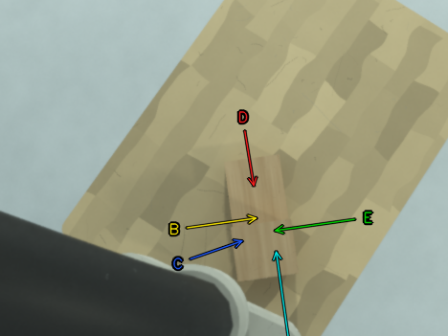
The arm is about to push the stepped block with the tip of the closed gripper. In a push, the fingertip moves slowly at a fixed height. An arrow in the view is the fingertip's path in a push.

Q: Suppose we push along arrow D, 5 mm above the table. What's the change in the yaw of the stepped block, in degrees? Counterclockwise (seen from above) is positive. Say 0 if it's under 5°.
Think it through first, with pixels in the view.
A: The push goes from [244, 130] to [253, 185].
In the view, it goes mostly down.
The center of mass is at [262, 233].
The push's line passes through the center of mass.
Pushing down, through the center of mass, slides it with almost no turn.
Answer: 0
